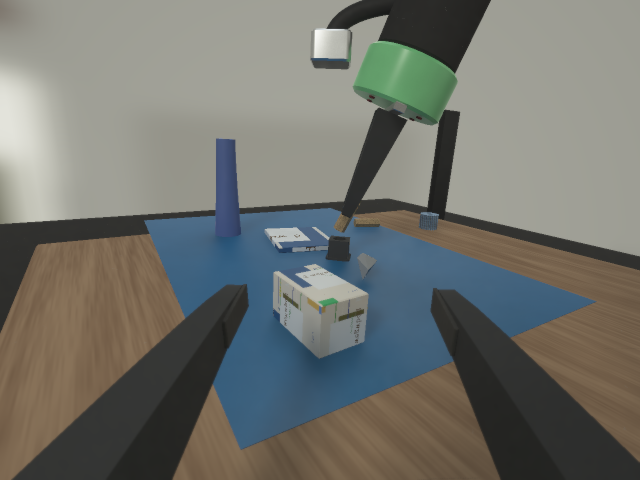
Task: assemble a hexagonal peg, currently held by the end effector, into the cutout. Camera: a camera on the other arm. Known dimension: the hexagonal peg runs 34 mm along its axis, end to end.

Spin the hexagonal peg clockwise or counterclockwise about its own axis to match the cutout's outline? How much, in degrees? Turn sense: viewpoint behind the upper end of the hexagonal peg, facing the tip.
Unclear from this view: probably between 37° clockwise and 2° counterclockwise. I'd look again from closer, or from another side.
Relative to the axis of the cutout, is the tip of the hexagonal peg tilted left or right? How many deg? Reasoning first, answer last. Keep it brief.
Tip at [338, 229]
10 mm back along its center line: [343, 220]
If it were straight, that would be at [339, 219]
The difference has a component of 4.4 px right
At about 1.05 px/mm, that's 4.4 / 1.05 = 4.2 mm
Its upper end leans asin(4.2 / 10) = 25° that way, so its tip points left
Answer: Left, 25°
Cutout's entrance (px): [339, 238]
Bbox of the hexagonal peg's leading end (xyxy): [333, 227, 343, 232]
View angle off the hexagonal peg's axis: 78°
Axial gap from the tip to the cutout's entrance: 8.6 mm
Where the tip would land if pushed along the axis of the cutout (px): [338, 238]
